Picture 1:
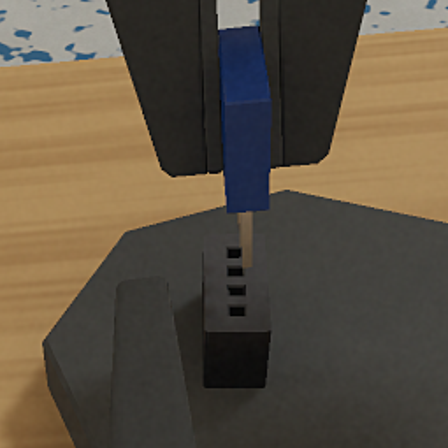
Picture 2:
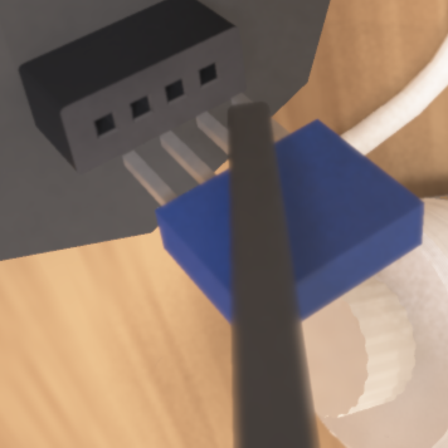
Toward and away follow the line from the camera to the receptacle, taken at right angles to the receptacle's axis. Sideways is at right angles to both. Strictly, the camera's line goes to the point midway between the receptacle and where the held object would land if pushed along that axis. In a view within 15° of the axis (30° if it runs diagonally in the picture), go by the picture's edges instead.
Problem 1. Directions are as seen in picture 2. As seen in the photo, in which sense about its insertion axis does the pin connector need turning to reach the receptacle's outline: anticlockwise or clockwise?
clockwise
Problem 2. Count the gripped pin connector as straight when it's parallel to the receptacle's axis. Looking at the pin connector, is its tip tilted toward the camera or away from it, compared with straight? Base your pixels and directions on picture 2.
toward
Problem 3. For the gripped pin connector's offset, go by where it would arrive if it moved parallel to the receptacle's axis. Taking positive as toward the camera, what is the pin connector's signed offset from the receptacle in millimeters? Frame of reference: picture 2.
+1.3 mm
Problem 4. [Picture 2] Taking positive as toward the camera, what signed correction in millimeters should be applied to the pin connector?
-1.3 mm
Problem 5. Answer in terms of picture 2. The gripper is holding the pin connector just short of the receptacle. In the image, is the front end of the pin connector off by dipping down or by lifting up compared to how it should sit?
up
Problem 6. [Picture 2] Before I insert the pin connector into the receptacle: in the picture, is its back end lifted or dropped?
Dropped
